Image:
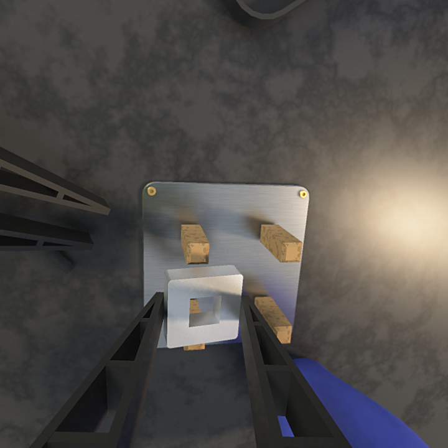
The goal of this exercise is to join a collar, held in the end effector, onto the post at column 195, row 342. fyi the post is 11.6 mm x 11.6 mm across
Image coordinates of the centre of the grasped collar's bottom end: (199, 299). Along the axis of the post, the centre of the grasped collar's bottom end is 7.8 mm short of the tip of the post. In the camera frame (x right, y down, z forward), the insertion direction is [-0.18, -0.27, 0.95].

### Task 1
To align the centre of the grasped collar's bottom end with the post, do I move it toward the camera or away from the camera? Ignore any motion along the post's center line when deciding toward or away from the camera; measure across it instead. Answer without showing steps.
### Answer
Away

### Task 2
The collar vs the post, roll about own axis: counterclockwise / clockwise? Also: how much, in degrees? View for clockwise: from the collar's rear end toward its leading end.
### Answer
0 deg

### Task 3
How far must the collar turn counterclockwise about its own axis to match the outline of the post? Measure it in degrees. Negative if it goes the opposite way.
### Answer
0
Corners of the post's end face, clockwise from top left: (188, 337), (202, 336), (201, 348), (188, 349)

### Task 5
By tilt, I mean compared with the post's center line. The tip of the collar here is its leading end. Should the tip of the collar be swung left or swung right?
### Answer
It should be swung right.
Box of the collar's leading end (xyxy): [163, 264, 234, 334]
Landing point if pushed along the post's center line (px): (197, 292)

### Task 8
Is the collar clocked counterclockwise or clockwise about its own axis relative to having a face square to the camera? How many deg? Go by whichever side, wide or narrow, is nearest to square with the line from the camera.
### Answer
26 deg clockwise
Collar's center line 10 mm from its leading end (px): (204, 309)

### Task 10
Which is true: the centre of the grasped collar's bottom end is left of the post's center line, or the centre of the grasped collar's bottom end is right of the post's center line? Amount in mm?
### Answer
7.3 mm right

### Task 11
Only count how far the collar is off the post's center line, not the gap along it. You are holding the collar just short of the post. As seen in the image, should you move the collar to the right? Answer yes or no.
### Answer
No
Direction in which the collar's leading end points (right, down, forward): [-0.30, -0.30, 0.90]
